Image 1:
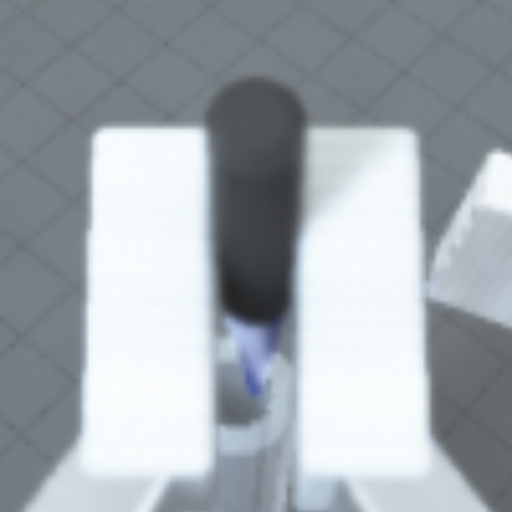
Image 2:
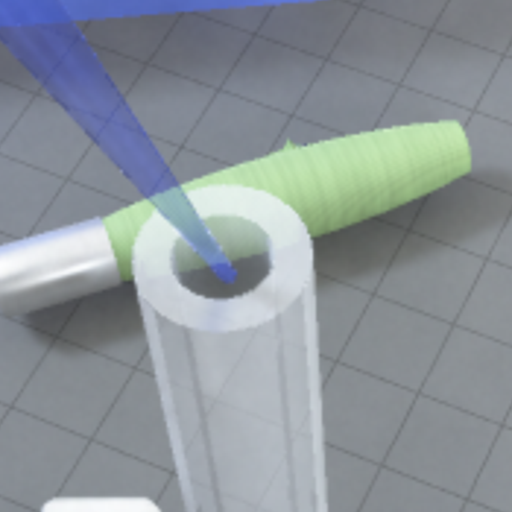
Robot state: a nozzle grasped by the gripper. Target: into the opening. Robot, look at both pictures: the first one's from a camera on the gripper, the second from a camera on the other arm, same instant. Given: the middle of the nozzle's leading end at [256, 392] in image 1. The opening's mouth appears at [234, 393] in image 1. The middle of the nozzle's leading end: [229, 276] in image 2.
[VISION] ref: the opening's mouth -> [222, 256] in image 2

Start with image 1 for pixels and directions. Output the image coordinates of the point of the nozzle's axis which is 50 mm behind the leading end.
[256, 264]
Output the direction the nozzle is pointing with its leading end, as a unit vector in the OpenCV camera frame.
[0.00, 0.36, 0.93]
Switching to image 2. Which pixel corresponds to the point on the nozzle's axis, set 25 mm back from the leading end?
[54, 50]
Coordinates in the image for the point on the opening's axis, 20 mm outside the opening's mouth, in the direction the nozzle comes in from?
[195, 59]
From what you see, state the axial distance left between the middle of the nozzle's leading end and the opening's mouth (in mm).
0 mm
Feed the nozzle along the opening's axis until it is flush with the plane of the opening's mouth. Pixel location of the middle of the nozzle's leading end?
[229, 279]
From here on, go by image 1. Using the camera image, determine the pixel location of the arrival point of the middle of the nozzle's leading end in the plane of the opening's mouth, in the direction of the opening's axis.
[255, 394]
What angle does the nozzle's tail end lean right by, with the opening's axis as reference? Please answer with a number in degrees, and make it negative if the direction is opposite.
-1
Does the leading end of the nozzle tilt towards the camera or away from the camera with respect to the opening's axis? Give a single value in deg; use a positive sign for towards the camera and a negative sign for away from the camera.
-19
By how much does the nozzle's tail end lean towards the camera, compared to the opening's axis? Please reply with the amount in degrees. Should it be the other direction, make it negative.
19
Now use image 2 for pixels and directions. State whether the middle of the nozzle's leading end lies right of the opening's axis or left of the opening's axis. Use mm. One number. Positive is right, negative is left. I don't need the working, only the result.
0
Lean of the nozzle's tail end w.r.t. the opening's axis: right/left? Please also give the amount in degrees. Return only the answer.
Left, 19°
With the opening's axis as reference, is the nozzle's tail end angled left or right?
Left
